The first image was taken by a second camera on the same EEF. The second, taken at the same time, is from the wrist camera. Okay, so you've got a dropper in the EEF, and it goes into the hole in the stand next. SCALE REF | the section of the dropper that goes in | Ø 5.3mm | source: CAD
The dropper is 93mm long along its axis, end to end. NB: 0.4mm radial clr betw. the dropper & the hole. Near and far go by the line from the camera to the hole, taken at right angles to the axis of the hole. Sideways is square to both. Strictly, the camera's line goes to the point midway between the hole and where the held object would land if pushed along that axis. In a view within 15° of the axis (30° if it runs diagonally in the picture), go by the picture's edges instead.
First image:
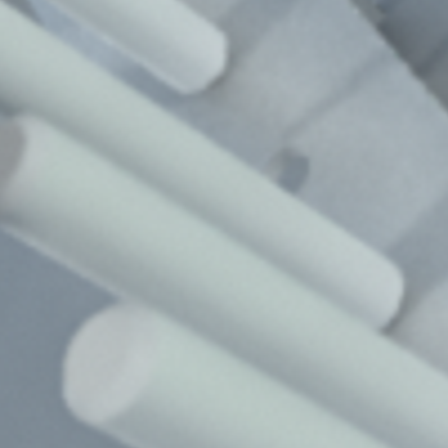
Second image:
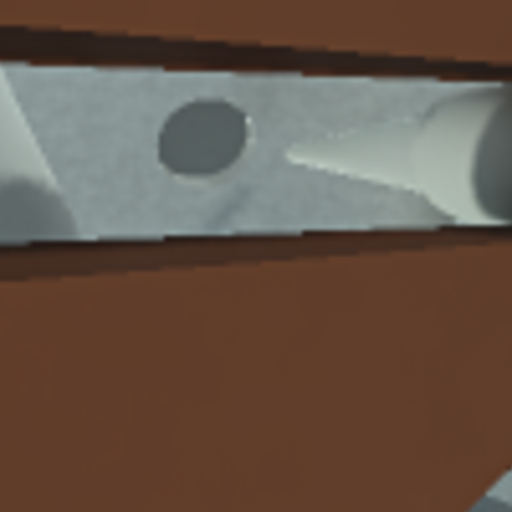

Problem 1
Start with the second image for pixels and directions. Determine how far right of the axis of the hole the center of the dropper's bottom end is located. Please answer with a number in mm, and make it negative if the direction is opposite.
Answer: 5
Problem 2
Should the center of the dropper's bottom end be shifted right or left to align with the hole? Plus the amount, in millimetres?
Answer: Left, 5 mm
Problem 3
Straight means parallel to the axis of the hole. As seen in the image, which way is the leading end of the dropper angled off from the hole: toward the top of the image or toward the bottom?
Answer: bottom
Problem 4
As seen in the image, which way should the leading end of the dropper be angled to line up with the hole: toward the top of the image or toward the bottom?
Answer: top
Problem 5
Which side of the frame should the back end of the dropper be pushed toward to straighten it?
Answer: Left
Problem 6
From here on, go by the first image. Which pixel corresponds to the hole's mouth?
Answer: (284, 174)
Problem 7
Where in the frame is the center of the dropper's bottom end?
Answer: (221, 152)
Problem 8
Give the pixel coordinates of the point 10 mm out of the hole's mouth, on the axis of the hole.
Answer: (214, 127)
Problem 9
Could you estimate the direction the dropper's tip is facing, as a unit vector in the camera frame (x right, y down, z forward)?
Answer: [0.80, 0.15, 0.58]
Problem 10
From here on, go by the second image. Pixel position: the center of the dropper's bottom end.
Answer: (293, 153)
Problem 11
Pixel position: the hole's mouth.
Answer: (206, 143)
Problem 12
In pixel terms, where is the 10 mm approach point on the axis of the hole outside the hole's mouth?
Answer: (239, 196)
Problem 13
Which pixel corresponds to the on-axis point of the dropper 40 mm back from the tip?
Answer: (477, 153)
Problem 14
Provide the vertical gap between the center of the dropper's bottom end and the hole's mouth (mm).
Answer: 4 mm
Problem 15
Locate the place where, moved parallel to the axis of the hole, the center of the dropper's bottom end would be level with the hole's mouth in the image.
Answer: (278, 131)
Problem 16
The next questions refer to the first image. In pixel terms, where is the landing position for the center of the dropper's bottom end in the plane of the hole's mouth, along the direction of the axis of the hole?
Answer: (250, 172)
